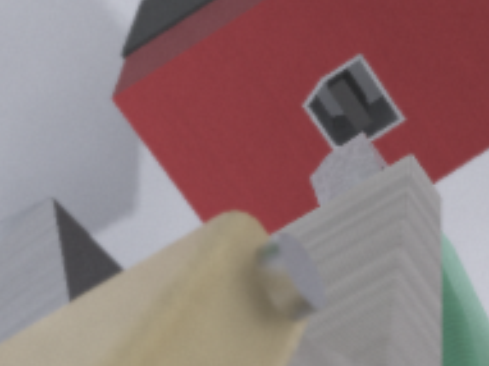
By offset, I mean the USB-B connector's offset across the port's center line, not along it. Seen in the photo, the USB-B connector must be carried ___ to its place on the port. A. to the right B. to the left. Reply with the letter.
A
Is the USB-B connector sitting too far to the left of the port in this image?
Yes
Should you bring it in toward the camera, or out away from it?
In toward the camera
